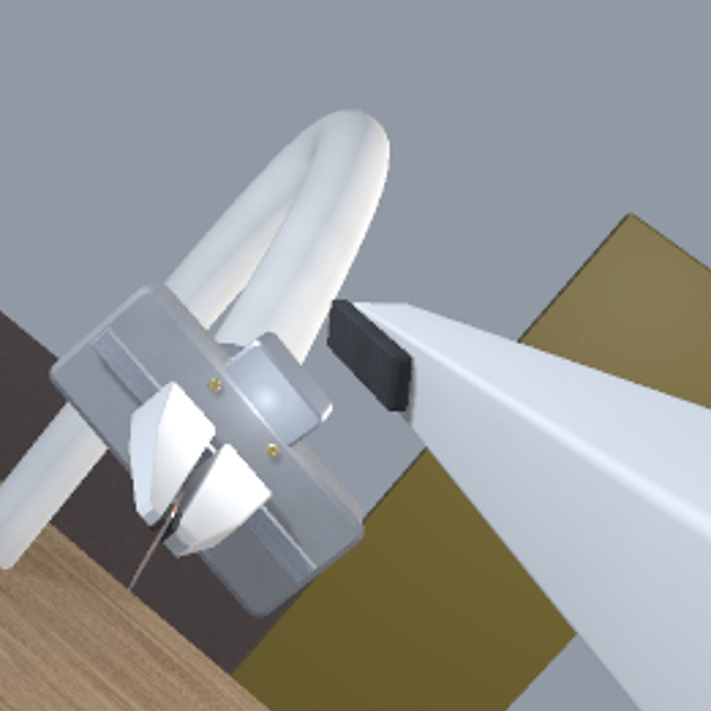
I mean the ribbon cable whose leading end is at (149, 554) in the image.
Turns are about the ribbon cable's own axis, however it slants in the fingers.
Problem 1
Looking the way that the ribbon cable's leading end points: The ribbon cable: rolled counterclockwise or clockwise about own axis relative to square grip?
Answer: clockwise
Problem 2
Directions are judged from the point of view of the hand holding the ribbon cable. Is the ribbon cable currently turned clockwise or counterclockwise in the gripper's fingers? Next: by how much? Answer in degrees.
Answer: 19.3° clockwise
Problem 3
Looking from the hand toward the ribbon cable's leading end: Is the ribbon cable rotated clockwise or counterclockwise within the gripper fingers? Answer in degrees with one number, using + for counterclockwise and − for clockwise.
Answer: -19.3
